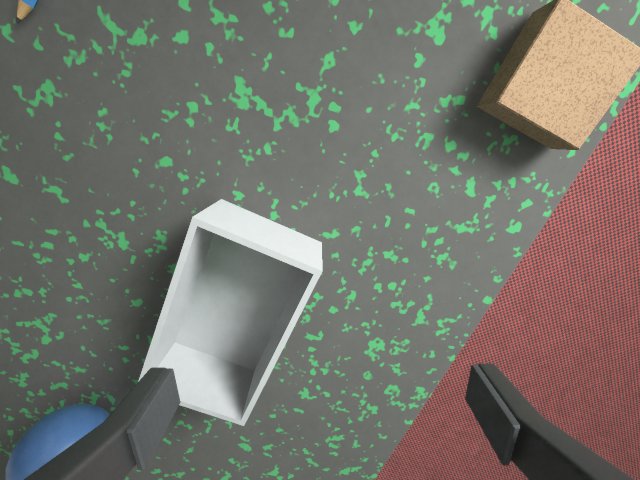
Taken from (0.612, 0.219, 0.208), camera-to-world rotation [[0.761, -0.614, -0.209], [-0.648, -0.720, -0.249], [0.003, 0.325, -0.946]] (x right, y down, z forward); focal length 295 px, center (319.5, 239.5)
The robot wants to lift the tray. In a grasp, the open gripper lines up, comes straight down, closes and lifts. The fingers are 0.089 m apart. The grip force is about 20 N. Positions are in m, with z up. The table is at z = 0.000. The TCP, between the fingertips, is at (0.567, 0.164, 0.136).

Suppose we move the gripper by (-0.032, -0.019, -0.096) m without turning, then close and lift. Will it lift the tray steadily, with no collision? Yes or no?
Yes

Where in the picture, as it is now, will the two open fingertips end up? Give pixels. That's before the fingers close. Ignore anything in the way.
(234, 311) and (370, 309)
